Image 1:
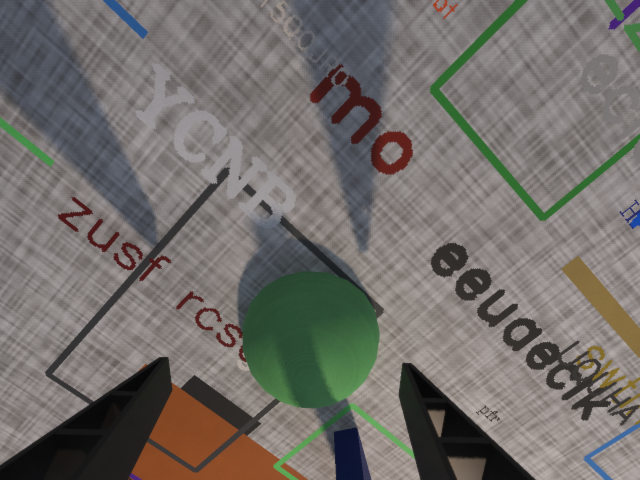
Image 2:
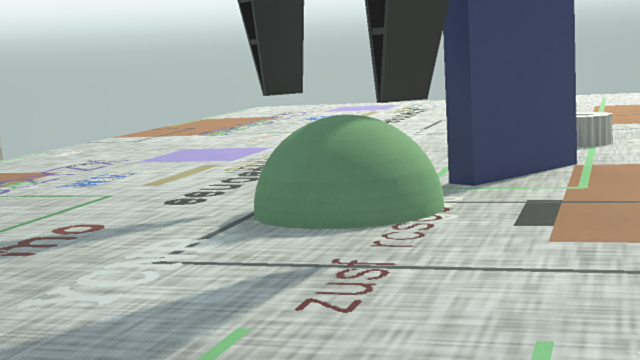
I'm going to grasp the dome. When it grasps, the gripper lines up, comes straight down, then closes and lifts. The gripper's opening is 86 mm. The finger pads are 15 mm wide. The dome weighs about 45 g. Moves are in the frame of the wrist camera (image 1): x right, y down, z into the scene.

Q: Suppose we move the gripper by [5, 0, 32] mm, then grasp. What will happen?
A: It's held firmly, and lifts cleanly.

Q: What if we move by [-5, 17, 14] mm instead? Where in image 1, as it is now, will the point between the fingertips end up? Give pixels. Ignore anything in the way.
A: [275, 404]
